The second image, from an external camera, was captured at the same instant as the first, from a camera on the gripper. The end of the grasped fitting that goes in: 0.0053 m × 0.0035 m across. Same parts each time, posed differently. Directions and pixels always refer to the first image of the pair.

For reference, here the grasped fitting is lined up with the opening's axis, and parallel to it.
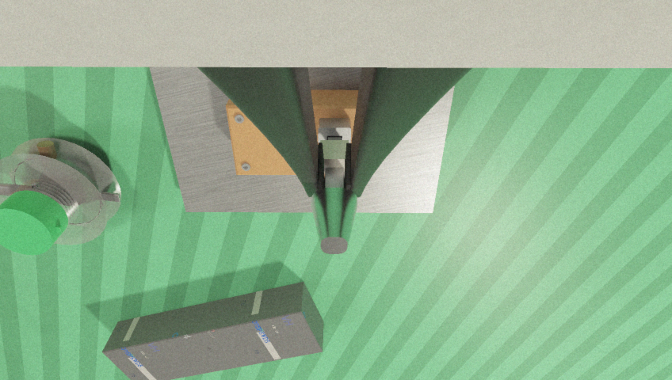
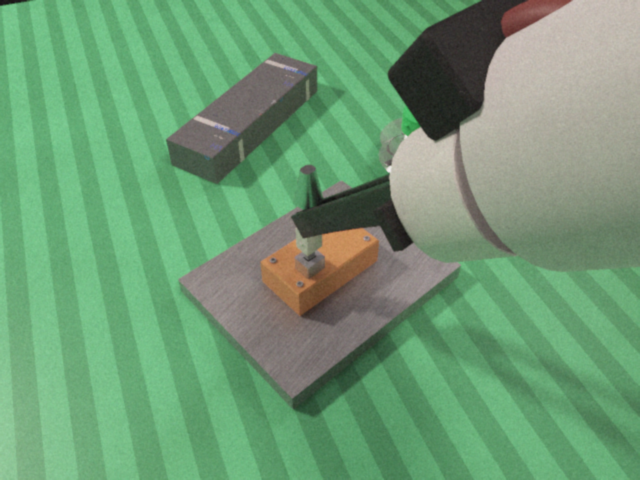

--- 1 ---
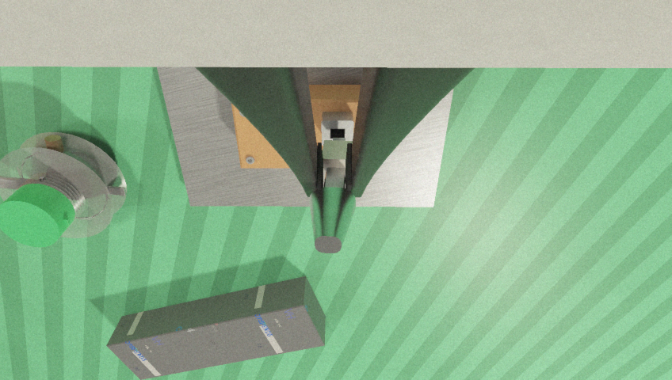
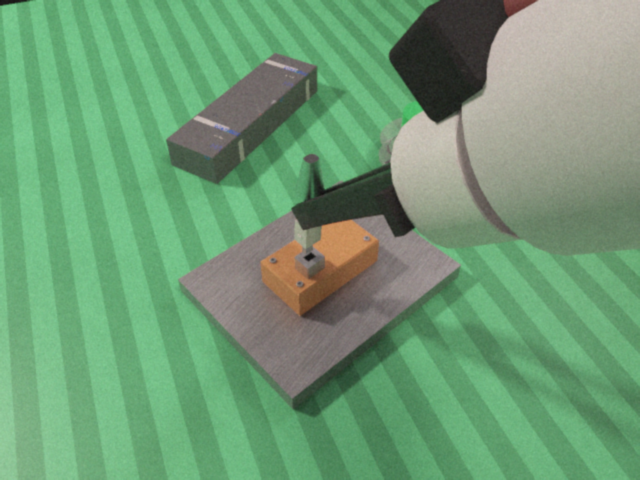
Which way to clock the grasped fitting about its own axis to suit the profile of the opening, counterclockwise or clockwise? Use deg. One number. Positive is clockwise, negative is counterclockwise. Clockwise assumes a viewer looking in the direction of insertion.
0
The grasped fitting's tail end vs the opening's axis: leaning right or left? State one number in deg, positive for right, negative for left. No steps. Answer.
-3
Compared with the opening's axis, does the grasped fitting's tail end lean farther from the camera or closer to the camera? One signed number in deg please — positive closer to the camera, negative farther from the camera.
0
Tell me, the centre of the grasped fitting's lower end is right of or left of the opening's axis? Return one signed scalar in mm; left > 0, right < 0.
-0.8
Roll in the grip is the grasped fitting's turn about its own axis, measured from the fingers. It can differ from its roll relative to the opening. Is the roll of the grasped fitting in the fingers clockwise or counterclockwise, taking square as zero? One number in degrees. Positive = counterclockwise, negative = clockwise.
0
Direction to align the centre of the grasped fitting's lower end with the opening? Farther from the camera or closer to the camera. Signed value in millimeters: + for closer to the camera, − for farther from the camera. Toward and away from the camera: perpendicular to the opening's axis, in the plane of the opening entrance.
1.1
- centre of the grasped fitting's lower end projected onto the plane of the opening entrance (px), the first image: (339, 135)
